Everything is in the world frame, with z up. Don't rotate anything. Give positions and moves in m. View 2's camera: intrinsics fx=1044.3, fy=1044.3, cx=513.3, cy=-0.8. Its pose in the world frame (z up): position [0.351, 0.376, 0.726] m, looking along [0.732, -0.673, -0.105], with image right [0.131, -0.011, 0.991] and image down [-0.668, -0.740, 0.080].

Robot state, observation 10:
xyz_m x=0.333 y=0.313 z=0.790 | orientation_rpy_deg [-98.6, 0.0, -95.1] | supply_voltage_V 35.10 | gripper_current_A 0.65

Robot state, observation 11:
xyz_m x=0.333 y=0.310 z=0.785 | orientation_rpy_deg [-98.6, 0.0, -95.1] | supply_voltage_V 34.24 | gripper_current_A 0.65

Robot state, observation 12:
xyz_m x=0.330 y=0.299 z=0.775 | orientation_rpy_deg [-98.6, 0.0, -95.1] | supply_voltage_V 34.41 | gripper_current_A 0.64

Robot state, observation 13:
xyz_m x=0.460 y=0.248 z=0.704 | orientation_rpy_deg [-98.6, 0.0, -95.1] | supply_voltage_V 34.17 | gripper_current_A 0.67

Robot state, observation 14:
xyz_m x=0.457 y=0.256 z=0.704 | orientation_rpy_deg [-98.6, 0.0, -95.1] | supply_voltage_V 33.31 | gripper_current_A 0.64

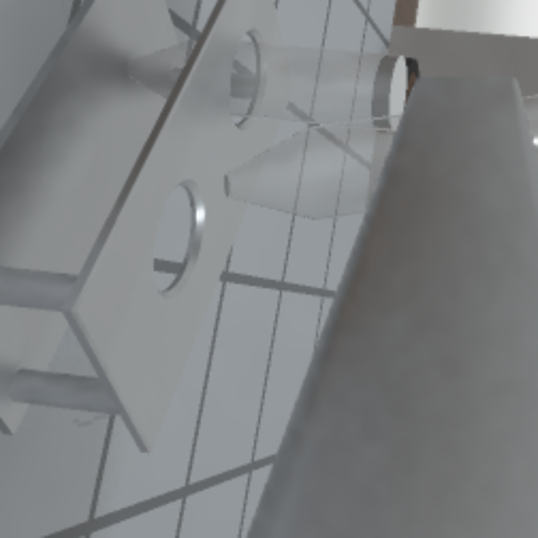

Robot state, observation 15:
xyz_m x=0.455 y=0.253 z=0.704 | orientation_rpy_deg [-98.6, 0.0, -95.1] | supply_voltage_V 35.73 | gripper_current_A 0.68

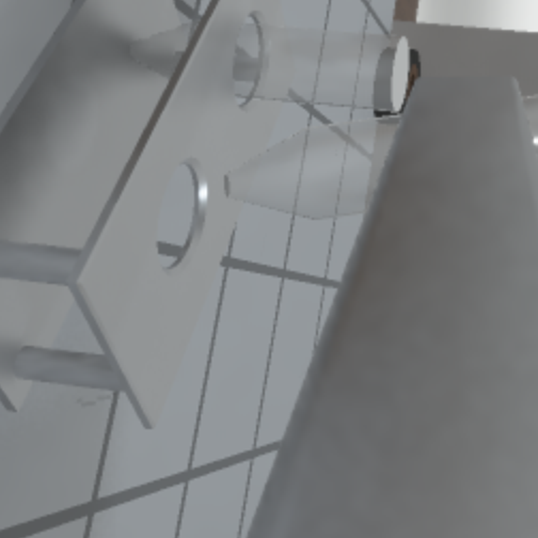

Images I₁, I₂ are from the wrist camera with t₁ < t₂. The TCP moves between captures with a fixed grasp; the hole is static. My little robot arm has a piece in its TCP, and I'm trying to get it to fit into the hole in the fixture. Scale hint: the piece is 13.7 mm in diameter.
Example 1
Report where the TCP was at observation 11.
x=0.333 y=0.310 z=0.785
